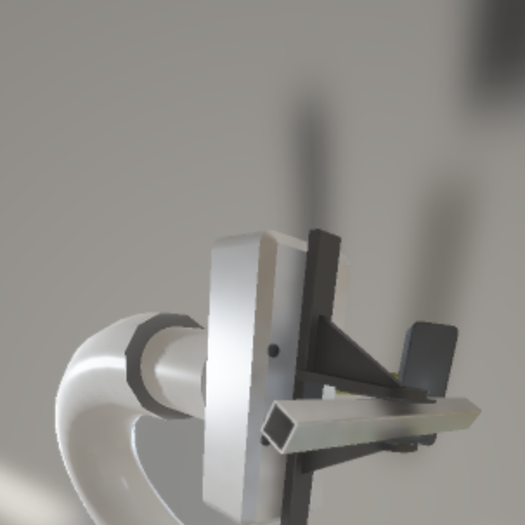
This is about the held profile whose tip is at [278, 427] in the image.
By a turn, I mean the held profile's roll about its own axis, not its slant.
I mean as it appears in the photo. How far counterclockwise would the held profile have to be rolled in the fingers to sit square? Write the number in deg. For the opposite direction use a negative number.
27
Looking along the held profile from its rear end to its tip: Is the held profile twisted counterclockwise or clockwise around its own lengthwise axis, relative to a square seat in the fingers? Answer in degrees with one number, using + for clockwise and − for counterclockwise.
-27
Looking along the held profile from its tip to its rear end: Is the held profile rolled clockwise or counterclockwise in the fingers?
clockwise
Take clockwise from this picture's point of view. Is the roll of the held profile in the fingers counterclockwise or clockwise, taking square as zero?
clockwise
